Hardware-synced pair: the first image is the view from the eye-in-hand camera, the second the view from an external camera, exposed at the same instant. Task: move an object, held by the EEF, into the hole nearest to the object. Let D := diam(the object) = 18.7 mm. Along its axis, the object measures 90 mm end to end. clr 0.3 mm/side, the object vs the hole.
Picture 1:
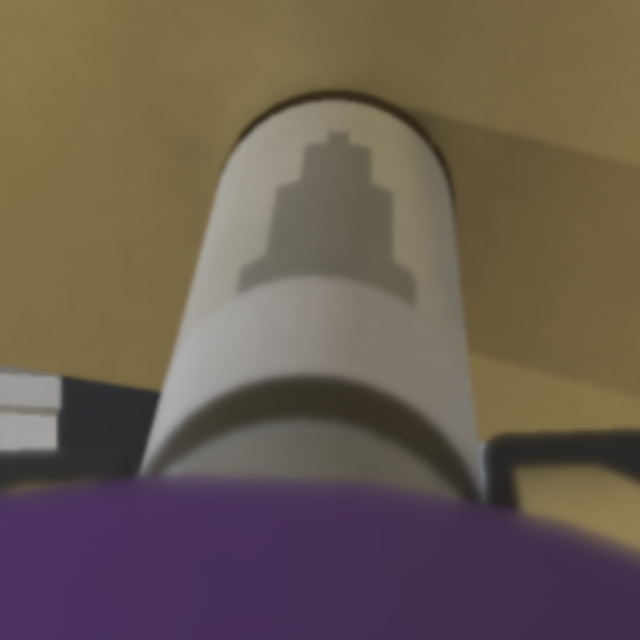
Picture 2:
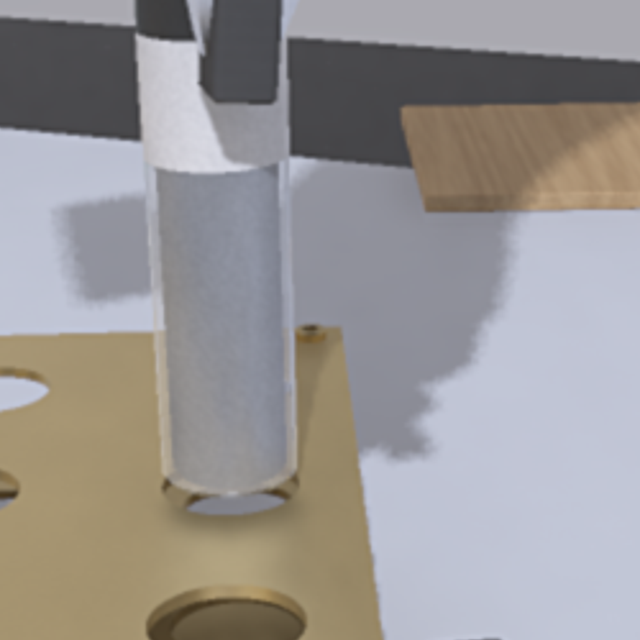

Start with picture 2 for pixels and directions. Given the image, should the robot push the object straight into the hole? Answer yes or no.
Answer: Yes. It's lined up and straight, so push it straight in.

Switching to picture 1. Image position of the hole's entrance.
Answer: (335, 205)

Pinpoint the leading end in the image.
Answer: (333, 211)

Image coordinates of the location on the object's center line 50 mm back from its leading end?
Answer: (314, 457)

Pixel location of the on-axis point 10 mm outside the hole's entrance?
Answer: (331, 242)

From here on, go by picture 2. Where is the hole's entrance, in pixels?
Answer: (231, 484)

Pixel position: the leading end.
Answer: (230, 472)

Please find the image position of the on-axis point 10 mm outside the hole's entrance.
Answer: (228, 418)

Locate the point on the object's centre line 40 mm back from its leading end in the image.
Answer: (218, 192)

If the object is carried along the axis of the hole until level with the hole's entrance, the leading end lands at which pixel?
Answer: (230, 484)

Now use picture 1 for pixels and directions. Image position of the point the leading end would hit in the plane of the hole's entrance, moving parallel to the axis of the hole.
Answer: (334, 204)
